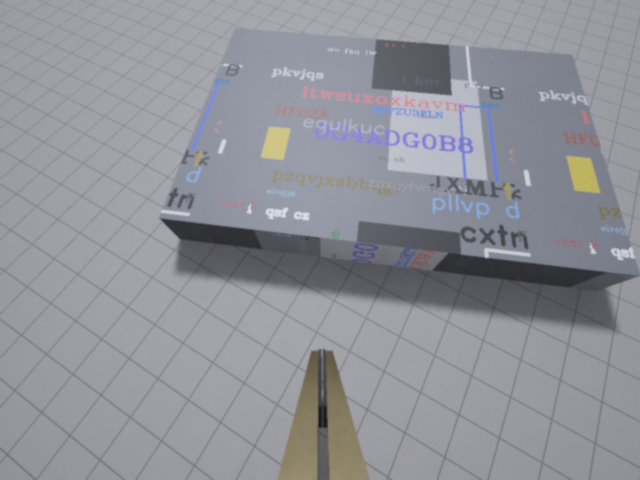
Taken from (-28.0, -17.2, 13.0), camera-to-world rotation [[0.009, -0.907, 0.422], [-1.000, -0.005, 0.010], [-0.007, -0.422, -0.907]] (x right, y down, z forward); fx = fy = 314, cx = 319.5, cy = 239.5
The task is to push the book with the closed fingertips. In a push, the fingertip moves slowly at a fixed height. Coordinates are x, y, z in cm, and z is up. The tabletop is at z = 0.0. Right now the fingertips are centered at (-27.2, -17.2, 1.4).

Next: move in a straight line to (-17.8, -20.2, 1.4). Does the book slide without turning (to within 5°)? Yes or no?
Yes

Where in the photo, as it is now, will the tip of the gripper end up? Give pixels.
(386, 146)

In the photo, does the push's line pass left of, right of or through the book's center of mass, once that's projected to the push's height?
Through it

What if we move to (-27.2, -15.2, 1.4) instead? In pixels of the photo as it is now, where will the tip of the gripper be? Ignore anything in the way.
(264, 357)
